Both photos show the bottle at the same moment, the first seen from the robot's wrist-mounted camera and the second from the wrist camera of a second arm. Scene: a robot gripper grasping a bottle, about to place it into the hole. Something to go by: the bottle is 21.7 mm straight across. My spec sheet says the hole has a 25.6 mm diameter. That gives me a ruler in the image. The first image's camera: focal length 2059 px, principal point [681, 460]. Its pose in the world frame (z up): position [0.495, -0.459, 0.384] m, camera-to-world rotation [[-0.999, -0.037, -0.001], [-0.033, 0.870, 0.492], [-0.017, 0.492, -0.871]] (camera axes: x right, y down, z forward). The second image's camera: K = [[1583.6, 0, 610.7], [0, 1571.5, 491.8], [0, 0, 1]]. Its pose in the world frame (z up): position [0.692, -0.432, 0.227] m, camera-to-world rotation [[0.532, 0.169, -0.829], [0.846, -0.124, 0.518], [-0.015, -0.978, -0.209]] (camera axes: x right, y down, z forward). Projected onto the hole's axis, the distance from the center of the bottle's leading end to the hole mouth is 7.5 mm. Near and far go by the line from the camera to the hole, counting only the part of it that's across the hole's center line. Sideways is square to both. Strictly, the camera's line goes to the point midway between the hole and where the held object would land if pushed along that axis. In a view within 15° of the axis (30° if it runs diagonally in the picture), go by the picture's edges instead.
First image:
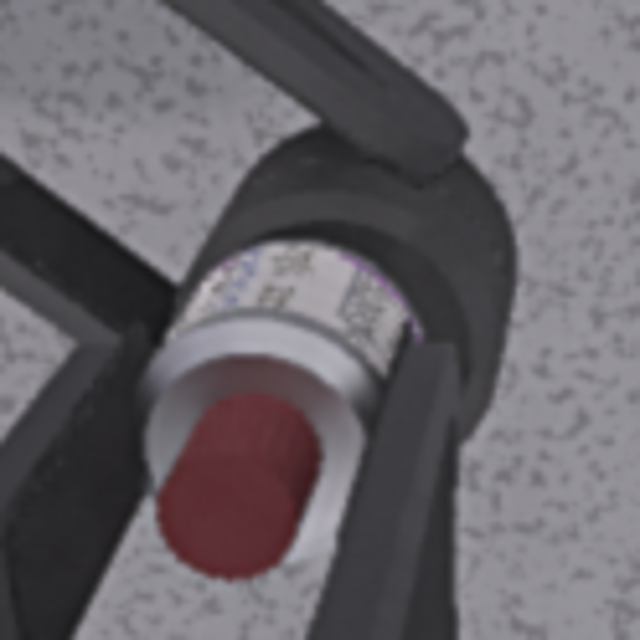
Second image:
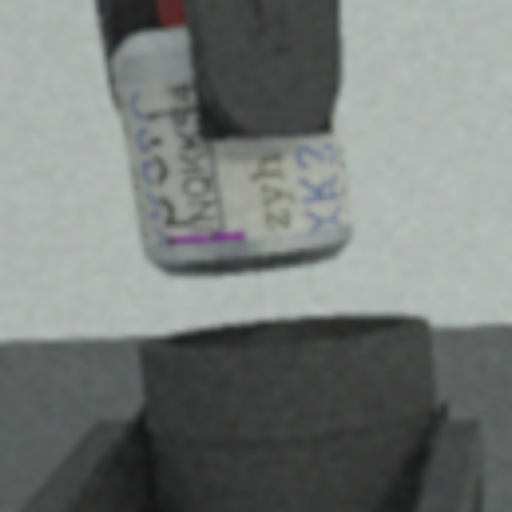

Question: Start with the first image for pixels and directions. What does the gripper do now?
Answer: Shift the bottle 2.6 mm right and 2.5 mm farther from the camera. Then slide it straight in.
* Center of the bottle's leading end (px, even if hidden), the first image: [307, 345]
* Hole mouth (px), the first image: [337, 346]
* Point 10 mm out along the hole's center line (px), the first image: [321, 390]
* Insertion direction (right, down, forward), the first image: [0.00, -0.45, 0.89]
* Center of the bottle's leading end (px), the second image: [253, 266]
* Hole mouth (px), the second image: [285, 331]
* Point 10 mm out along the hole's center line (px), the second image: [275, 239]
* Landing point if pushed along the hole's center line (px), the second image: [261, 336]
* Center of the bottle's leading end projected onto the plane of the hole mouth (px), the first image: [320, 314]
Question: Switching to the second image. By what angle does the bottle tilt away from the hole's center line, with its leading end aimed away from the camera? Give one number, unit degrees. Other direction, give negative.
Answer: 1
